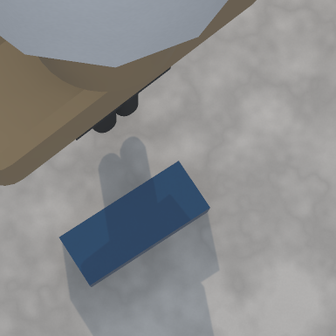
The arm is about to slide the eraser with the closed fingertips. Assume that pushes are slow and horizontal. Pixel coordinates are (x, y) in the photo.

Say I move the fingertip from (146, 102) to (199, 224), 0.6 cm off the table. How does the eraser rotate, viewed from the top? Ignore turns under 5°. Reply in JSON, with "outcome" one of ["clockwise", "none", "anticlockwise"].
{"outcome": "clockwise"}
